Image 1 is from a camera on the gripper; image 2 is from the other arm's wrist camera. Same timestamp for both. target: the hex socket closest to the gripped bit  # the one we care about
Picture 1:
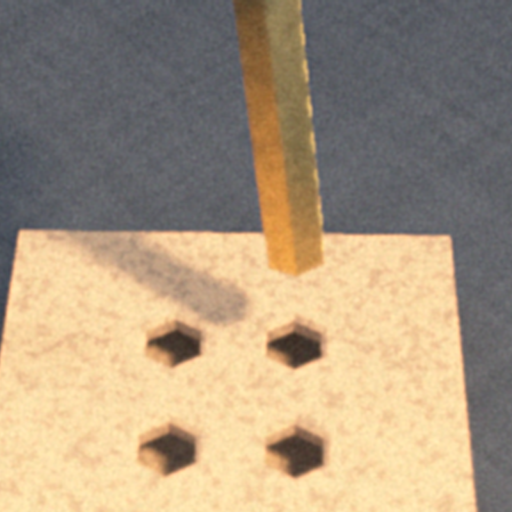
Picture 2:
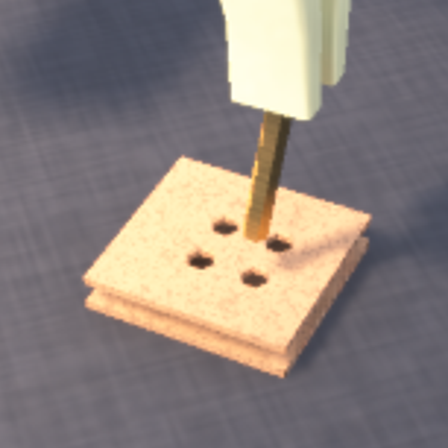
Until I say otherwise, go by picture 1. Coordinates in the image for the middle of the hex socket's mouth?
[294, 341]
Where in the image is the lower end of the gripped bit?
[296, 259]
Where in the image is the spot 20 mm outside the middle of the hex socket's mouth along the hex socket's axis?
[301, 164]
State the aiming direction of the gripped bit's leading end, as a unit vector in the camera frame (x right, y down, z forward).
[0.12, 0.69, 0.72]
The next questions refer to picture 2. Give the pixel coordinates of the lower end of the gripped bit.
[254, 235]
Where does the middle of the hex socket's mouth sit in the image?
[255, 276]
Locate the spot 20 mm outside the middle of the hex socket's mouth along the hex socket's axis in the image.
[254, 194]
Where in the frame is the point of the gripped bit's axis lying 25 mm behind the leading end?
[277, 122]
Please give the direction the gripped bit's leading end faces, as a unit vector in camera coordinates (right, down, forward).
[-0.12, 0.78, 0.62]
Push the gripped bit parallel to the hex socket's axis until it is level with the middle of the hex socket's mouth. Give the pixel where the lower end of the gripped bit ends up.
[254, 275]
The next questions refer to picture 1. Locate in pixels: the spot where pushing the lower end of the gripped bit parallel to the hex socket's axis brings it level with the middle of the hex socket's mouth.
[293, 342]
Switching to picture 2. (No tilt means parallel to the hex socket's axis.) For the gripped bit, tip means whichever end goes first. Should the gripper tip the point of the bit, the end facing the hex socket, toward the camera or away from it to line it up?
Away from it
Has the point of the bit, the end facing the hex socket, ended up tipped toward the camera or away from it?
Toward the camera
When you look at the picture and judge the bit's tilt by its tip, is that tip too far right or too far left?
The tip is too far left.
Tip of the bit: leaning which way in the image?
Left
